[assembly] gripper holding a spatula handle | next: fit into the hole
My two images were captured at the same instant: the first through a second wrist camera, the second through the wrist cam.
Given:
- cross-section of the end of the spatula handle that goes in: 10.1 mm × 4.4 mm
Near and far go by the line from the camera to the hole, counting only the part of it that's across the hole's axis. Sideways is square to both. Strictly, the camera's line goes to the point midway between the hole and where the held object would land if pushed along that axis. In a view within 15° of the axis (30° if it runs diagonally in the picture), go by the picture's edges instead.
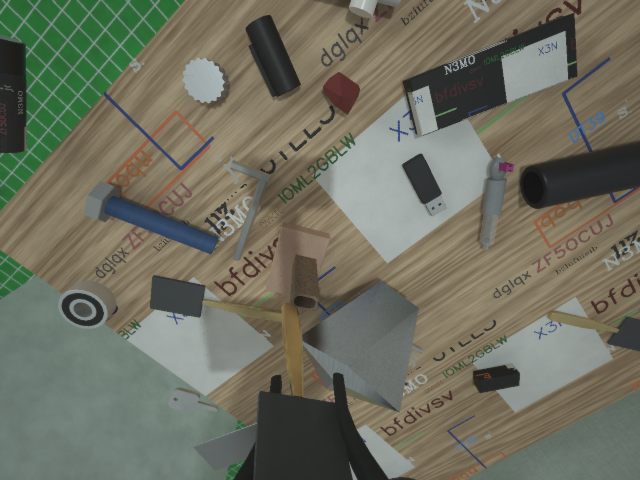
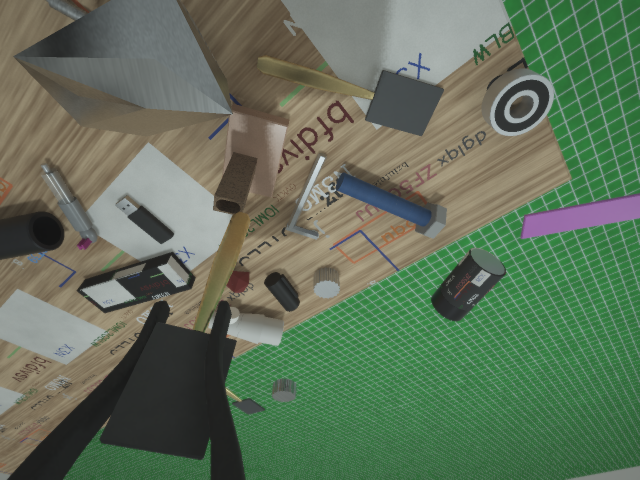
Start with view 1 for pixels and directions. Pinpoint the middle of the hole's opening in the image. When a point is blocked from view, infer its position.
(304, 302)
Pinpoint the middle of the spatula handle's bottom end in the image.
(289, 305)
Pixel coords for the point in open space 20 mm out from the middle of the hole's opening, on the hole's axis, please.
(304, 322)
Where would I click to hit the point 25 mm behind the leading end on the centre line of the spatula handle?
(291, 330)
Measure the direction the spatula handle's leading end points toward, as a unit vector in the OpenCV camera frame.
[-0.13, -0.33, 0.94]
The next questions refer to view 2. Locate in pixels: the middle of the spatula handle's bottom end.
(243, 214)
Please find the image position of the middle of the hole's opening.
(228, 206)
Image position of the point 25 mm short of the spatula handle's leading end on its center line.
(230, 247)
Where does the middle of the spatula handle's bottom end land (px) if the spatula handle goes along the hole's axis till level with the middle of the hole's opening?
(244, 208)
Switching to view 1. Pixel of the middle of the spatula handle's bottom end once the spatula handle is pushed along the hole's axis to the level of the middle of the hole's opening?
(289, 300)
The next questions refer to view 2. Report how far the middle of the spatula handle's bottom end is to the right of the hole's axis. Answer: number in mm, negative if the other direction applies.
8.6
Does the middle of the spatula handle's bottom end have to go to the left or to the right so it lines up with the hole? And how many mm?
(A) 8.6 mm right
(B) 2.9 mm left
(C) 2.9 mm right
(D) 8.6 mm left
D
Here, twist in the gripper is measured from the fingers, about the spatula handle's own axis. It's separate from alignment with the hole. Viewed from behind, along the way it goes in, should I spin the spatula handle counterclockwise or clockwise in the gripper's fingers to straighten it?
counterclockwise
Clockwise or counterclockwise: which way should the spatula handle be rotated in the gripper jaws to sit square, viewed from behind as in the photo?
Counterclockwise
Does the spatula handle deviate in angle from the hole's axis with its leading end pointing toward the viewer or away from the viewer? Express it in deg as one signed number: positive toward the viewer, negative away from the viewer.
6
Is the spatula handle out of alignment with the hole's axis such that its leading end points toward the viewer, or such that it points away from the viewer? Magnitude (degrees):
6 degrees toward
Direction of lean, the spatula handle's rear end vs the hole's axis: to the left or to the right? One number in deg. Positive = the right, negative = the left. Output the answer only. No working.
-3
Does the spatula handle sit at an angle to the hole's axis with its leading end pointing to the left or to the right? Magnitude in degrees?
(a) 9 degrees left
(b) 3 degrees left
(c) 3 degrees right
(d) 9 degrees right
c
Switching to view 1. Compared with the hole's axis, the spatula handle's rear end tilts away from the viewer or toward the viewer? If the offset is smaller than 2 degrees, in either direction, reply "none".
toward
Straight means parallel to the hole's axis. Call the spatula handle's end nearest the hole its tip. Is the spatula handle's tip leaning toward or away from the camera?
It's leaning away from the camera.
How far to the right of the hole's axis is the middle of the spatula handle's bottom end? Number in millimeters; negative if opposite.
-8.8
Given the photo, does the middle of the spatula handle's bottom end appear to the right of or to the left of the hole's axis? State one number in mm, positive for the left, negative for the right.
8.8
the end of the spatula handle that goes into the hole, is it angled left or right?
left
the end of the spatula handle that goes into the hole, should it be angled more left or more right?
right
